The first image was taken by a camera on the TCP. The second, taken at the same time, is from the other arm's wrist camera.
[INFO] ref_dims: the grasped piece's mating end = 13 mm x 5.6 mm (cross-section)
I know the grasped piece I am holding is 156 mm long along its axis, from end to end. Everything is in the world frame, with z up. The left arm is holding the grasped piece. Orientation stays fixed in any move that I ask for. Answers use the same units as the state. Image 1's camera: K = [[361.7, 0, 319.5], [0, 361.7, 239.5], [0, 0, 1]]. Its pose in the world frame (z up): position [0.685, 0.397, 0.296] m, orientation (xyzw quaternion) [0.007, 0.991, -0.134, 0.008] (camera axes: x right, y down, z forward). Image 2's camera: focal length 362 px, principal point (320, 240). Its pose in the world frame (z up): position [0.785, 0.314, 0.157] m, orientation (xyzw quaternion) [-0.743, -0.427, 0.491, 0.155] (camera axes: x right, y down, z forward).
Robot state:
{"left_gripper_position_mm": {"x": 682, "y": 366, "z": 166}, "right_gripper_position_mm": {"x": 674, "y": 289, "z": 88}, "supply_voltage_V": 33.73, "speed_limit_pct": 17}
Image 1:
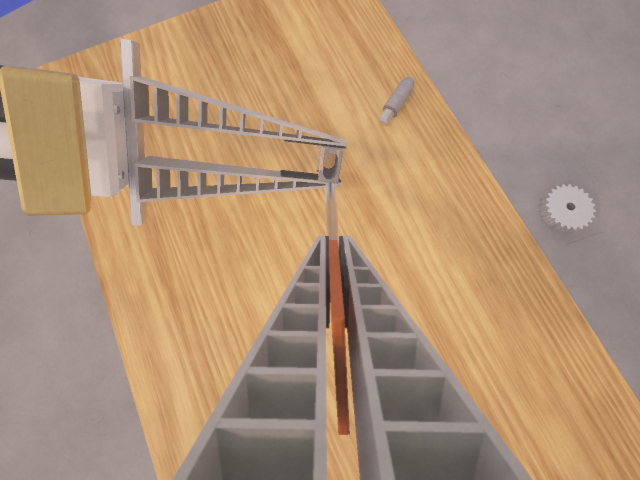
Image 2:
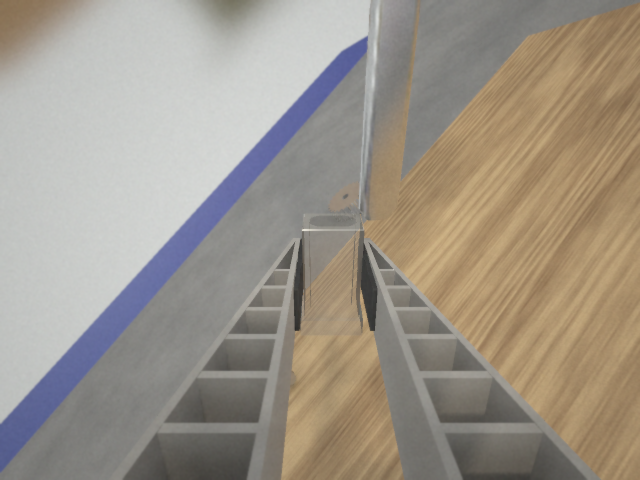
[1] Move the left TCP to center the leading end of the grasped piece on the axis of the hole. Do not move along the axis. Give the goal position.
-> {"x": 682, "y": 354, "z": 175}
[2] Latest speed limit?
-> 17%
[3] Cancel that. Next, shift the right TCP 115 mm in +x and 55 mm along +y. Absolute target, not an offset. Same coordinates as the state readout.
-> {"x": 789, "y": 344, "z": 88}
